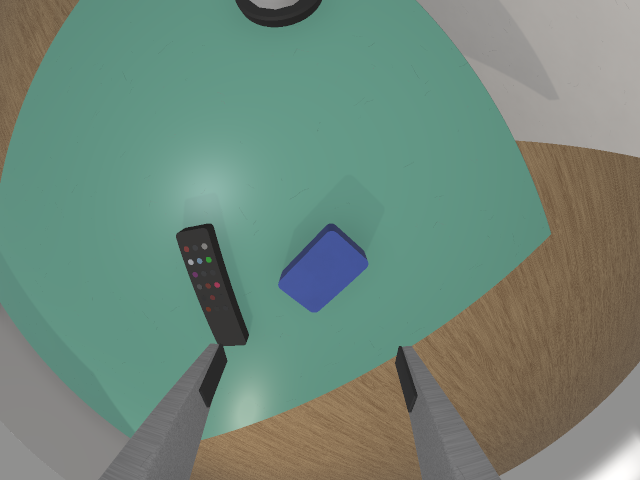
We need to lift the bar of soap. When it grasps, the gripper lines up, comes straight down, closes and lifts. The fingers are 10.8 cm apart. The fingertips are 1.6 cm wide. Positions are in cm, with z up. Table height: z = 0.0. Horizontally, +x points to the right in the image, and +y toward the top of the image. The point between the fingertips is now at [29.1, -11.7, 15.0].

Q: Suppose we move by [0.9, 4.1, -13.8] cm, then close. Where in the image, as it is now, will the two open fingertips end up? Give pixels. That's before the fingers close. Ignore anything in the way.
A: [271, 225] and [378, 225]

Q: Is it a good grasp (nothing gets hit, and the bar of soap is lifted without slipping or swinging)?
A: No

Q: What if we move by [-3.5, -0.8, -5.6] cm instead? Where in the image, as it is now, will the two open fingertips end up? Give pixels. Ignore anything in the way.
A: [208, 310] and [337, 314]

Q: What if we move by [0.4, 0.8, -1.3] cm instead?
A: [234, 331] and [400, 331]

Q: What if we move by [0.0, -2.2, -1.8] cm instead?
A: [238, 357] and [386, 359]

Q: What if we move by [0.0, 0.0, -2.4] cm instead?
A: [235, 329] and [389, 330]

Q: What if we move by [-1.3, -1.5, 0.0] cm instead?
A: [212, 365] and [373, 371]

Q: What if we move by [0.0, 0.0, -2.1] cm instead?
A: [234, 332] and [390, 333]

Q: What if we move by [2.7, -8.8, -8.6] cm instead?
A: [290, 358] and [391, 356]

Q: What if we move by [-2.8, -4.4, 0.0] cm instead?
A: [203, 388] and [347, 397]
